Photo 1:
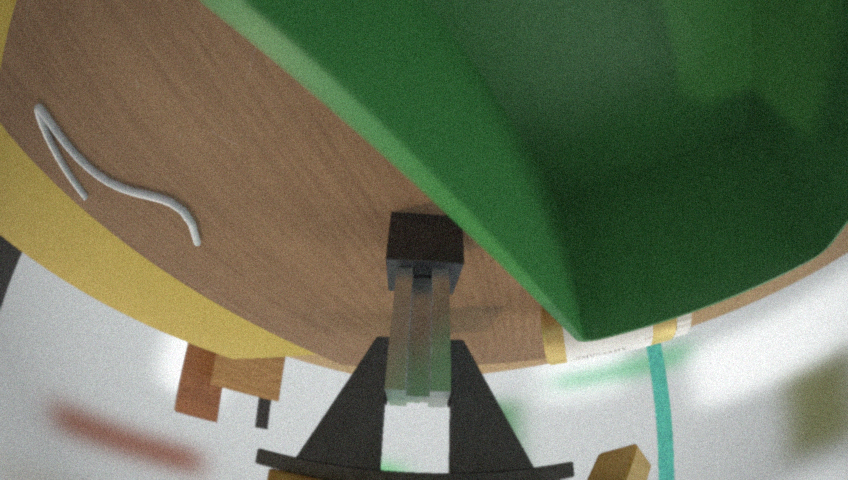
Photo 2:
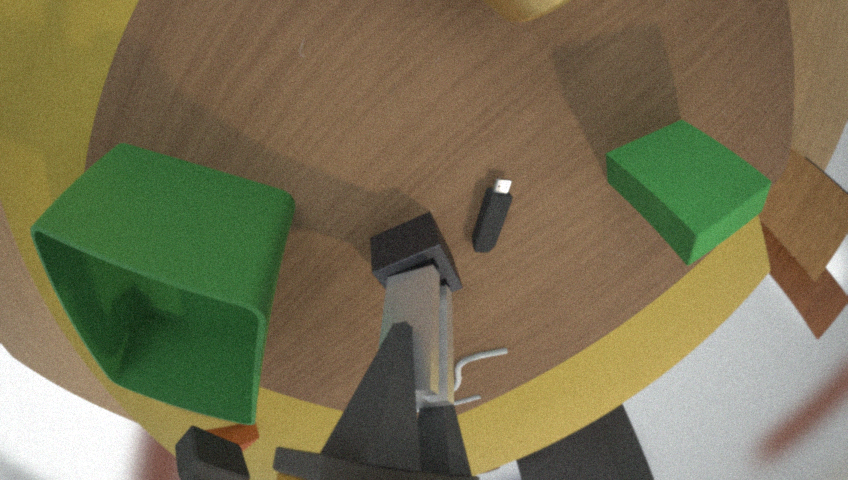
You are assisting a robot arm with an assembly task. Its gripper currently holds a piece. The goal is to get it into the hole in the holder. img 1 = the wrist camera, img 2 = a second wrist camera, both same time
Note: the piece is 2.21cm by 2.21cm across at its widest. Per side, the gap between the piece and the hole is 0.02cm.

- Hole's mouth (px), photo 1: x=422, y=279
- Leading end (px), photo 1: x=422, y=283
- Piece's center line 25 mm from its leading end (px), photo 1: x=420, y=332
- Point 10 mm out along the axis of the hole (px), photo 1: x=421, y=299
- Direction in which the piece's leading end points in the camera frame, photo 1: [0.03, -0.71, 0.71]
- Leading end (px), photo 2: x=420, y=285
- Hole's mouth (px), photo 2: x=419, y=281
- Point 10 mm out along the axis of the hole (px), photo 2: x=423, y=298
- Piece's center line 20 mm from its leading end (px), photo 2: x=418, y=323
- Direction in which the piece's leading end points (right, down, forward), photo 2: [0.03, -0.71, 0.71]
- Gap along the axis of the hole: 2 mm
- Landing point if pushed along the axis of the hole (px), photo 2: x=419, y=281
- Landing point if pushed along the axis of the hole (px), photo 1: x=422, y=278
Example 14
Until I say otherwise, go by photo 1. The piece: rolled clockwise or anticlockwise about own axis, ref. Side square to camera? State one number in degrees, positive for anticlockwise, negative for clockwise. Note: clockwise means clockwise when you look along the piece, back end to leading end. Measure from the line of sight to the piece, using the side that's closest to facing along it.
0.3
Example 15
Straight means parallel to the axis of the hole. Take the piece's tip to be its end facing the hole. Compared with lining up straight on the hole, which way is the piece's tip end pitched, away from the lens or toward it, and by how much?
Away from the lens, 11.7°
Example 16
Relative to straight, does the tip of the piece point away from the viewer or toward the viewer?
away
